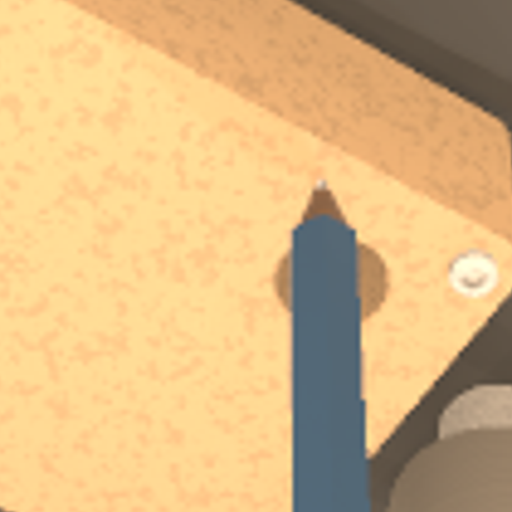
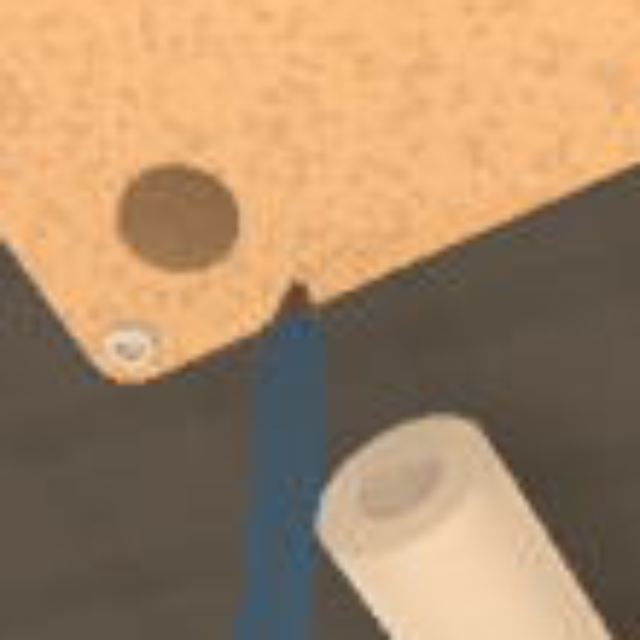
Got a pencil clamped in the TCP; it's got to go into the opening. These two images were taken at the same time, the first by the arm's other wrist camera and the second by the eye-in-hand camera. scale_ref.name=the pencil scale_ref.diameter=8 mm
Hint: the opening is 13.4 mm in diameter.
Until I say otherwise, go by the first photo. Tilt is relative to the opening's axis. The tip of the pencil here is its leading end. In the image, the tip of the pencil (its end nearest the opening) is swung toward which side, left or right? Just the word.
left
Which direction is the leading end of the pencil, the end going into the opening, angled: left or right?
left
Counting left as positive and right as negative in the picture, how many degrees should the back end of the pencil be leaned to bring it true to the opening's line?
2°
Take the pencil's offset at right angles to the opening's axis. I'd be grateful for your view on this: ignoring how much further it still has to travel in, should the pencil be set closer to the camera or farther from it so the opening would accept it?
farther
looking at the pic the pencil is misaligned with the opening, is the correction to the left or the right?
to the right
